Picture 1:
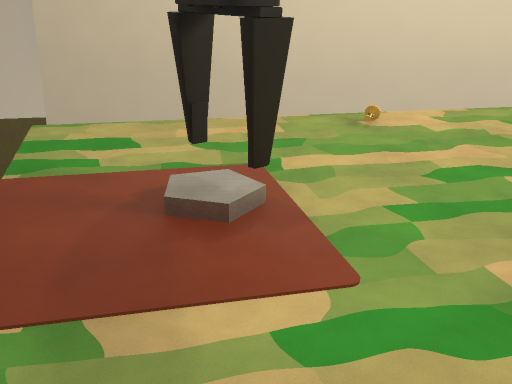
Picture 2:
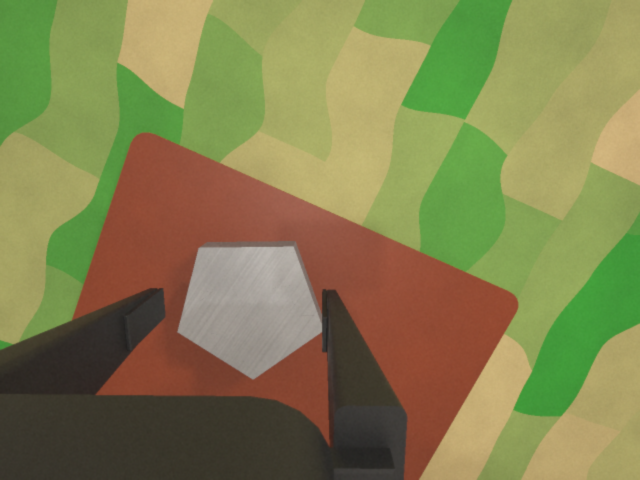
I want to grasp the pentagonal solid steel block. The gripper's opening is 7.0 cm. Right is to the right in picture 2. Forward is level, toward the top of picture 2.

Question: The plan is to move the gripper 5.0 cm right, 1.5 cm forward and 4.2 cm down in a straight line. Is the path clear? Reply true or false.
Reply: false
